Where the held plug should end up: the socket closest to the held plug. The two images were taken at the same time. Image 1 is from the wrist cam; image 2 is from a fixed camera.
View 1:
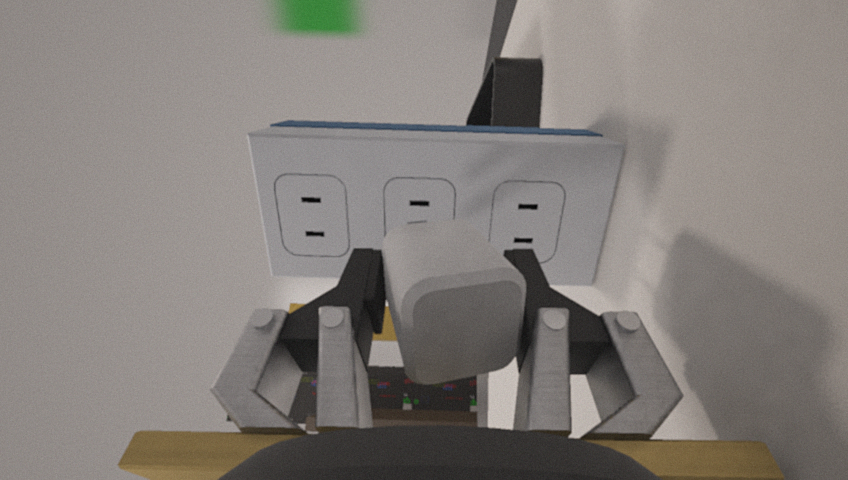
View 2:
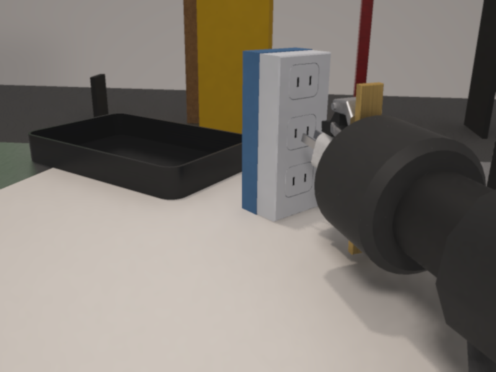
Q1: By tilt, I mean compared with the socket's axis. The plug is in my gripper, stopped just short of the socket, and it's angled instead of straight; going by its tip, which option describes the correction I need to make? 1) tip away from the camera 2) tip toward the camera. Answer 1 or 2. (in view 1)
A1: 2

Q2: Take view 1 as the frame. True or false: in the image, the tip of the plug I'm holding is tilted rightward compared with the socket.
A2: False

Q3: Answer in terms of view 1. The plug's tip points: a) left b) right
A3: a

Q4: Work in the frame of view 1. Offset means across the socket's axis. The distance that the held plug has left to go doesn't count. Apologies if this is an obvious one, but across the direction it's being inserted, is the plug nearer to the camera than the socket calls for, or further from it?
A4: further

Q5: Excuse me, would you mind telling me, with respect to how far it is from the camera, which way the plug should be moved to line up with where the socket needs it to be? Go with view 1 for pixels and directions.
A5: Nearer the camera
